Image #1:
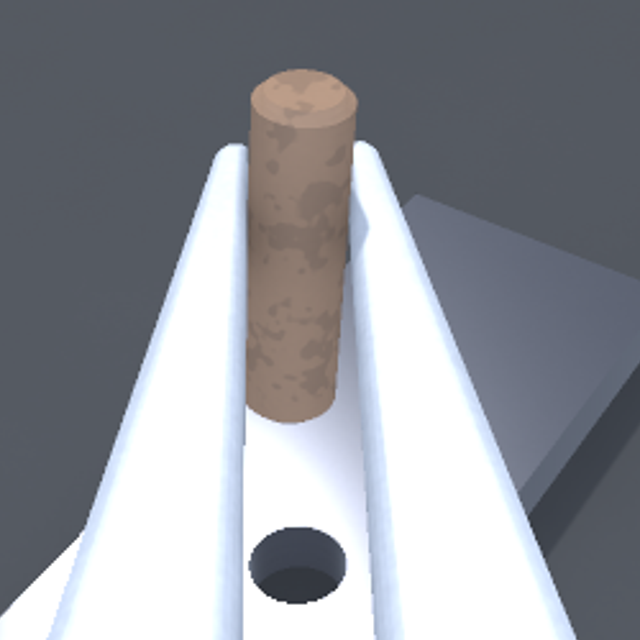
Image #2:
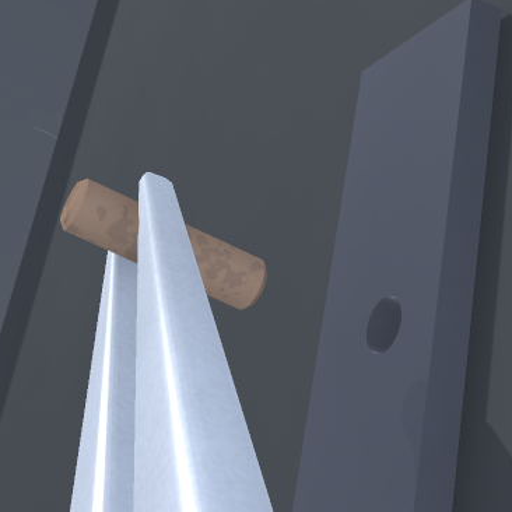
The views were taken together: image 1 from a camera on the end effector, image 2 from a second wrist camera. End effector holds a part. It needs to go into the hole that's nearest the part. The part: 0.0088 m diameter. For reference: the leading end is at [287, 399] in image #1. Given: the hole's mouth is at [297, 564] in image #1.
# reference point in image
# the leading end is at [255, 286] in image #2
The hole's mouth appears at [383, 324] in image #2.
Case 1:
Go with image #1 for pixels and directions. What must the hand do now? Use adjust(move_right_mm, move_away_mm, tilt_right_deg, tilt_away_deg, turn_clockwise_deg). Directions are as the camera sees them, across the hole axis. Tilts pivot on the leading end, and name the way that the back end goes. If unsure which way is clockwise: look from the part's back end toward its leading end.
adjust(0.5, 0.7, -4, -4, 0)
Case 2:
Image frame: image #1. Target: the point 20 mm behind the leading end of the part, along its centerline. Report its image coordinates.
[297, 222]
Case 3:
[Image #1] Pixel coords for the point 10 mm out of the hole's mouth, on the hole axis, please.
[295, 496]
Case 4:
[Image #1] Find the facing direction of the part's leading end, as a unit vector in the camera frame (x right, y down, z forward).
[-0.04, 0.85, 0.52]
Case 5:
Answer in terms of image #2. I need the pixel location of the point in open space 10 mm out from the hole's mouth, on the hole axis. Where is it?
[331, 307]
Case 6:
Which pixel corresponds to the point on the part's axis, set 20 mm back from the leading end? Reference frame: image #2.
[146, 236]
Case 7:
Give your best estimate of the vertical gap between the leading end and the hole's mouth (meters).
0.0241
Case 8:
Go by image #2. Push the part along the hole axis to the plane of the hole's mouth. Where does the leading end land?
[382, 329]
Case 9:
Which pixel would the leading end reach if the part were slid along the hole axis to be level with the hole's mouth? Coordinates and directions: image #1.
[293, 569]
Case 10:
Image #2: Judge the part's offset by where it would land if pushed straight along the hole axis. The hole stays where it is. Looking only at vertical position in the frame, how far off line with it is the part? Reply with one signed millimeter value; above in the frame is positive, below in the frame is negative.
-0.8 mm
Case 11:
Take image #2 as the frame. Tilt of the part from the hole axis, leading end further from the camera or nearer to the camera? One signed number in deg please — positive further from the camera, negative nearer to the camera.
-1.1
